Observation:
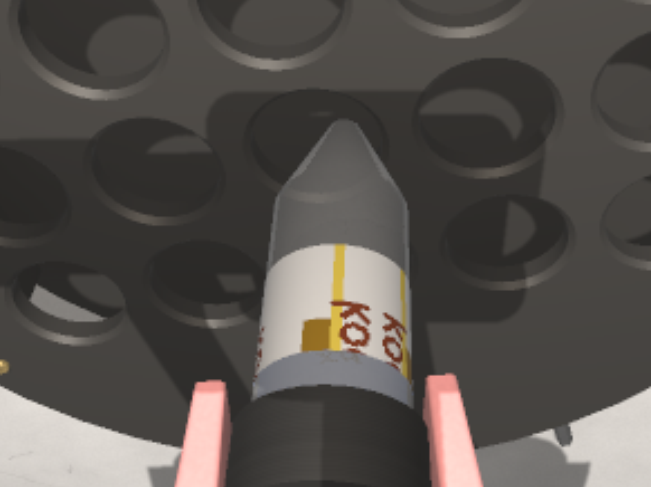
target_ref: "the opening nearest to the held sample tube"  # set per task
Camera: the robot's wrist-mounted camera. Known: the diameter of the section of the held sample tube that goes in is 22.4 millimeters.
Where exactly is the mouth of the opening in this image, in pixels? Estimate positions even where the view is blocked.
(316, 148)
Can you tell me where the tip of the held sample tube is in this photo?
(344, 130)
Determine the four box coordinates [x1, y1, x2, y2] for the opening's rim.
[250, 94, 382, 197]
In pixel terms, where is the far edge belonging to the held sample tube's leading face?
(343, 141)
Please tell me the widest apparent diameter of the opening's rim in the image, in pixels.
133
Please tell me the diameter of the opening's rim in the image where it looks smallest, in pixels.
103
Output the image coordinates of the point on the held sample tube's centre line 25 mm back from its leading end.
(339, 235)
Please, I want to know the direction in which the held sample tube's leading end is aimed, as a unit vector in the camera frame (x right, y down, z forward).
[0.03, -0.70, 0.71]
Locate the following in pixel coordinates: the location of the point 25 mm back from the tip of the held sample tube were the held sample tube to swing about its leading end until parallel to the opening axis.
(340, 224)
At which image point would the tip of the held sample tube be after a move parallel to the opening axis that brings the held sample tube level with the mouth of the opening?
(345, 124)
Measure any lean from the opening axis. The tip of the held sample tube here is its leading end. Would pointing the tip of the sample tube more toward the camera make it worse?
Yes
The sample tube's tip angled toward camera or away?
toward
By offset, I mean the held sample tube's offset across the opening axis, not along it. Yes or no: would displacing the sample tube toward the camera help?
No
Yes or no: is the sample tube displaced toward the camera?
Yes
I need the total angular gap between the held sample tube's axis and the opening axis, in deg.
6
